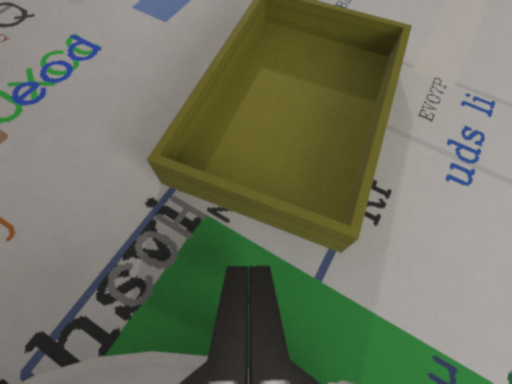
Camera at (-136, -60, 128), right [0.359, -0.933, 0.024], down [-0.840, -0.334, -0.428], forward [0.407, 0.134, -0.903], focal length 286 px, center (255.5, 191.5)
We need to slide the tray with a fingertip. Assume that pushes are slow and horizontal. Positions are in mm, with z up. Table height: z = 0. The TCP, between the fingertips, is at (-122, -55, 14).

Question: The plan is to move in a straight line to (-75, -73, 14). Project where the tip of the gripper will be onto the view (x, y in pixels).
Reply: (325, 194)

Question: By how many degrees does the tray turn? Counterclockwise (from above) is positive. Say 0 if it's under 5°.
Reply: 12

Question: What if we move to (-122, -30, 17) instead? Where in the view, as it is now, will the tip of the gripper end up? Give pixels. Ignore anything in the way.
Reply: (187, 257)

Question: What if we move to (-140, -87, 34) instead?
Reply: (331, 381)

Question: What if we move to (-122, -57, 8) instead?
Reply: (254, 287)

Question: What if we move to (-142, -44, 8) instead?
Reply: (201, 327)
